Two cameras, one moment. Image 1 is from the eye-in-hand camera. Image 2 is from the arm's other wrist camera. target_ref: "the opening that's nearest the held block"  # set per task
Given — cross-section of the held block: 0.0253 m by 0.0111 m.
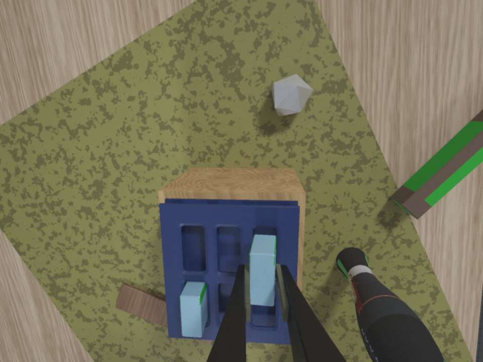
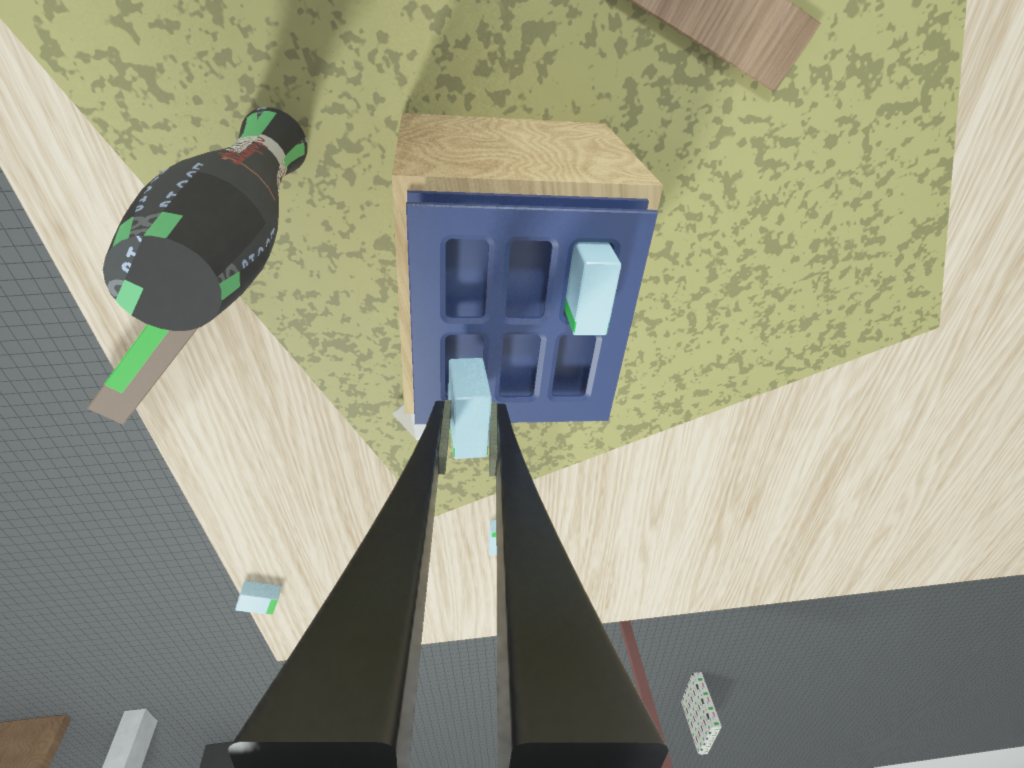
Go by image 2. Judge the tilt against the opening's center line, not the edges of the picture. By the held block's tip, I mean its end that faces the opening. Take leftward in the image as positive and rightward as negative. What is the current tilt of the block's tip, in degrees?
3°
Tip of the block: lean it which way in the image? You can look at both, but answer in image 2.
Right
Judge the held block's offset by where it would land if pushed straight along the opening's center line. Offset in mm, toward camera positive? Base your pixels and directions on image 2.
-1.3 mm
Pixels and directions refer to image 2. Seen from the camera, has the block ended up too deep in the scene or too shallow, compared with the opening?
Too deep
